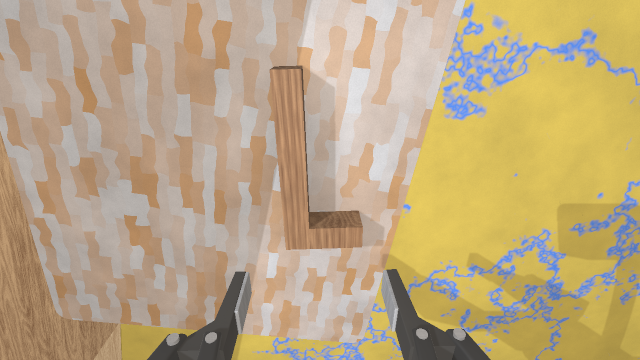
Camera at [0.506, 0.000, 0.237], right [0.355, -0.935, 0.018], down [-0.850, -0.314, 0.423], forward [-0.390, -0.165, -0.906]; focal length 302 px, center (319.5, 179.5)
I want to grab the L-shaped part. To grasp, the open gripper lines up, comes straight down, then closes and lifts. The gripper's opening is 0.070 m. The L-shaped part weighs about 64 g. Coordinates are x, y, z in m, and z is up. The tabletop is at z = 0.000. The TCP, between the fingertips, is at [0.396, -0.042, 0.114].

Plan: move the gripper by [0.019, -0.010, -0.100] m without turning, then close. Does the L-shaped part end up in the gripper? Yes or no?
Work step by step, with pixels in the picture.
Open fingertips: [292, 179] and [378, 178]
Their height above the table: 0.015 m
Way in: a finger hits the L-shaped part at [291, 193].
Answer: No

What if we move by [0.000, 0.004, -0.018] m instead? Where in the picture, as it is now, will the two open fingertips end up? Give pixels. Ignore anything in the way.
[249, 257] and [369, 256]

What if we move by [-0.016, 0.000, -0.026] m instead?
[251, 270] and [362, 268]

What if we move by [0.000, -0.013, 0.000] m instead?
[274, 288] and [403, 286]

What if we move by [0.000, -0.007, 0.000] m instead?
[263, 285] and [394, 283]
